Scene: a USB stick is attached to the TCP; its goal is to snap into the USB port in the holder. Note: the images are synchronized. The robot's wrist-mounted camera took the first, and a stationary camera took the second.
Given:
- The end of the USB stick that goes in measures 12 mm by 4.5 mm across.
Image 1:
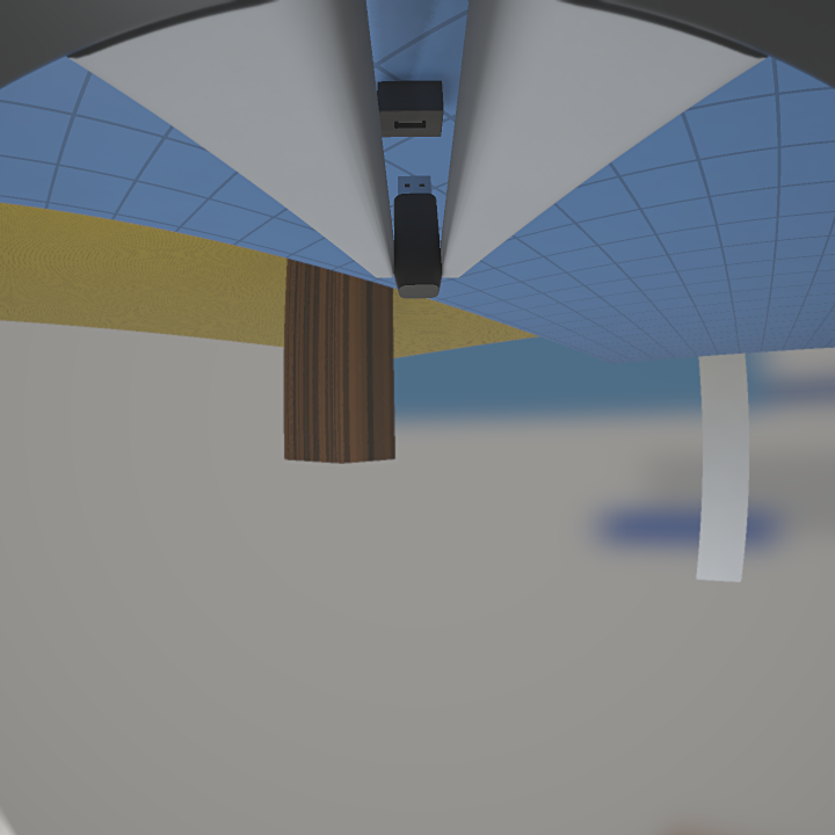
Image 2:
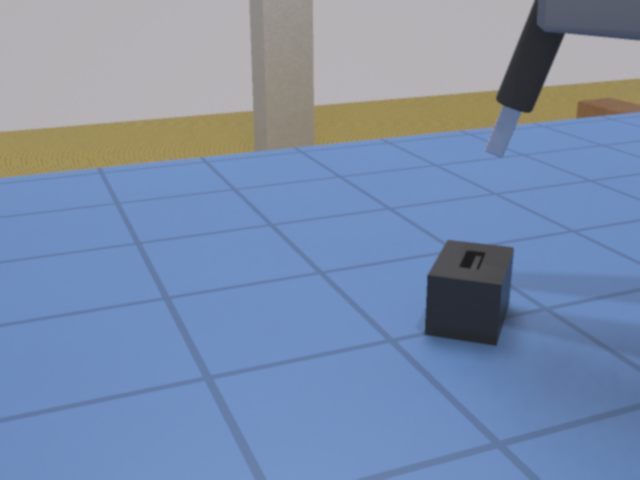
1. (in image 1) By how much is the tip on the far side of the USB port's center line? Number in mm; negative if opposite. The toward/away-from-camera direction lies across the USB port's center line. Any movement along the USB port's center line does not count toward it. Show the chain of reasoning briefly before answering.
Image 1: tip at x=414, y=179, USB port at x=410, y=124
Image 2: tip at x=496, y=148, USB port at x=472, y=259
Let g be the gap along the axis, d the offset away from image 1's camera, and s the offset to the right in image 1
s ≈ 1.1 mm
In image 1 it looks 21.2 mm out along the axis: 0.79 g + 0.62 d = 21.2
In image 2 it looks 3.8 mm across the axis (right is positive): -0.99 d - 0.12 s = 3.8
Solving: g = 30.0 mm, d = -4.0 mm
Final answer: -4.0
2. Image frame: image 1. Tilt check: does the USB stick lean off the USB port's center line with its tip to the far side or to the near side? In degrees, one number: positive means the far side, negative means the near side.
17
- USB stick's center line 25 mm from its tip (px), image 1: x=416, y=227
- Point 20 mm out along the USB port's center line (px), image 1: x=410, y=163
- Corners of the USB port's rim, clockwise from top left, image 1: x=394, y=121, x=426, y=120, x=425, y=128, x=394, y=128
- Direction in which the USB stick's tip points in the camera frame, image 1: [-0.03, -0.94, 0.33]
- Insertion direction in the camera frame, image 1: [-0.02, -1.00, 0.03]
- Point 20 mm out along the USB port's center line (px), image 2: x=477, y=185
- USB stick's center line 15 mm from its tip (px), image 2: x=519, y=90
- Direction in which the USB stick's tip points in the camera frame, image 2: [-0.27, 0.86, 0.44]
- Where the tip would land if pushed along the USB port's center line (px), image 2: x=487, y=262
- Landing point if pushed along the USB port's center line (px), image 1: x=412, y=118
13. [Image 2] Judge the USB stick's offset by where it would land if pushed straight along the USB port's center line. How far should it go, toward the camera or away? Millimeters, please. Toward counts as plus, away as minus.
-1.5 mm
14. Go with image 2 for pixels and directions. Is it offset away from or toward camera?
Toward
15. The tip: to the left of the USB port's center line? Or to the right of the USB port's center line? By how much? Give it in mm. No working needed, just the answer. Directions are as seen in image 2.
3.9 mm right
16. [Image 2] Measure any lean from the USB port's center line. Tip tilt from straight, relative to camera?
3° away from the camera.
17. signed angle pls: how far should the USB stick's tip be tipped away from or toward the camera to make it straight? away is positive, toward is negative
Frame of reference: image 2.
-3°
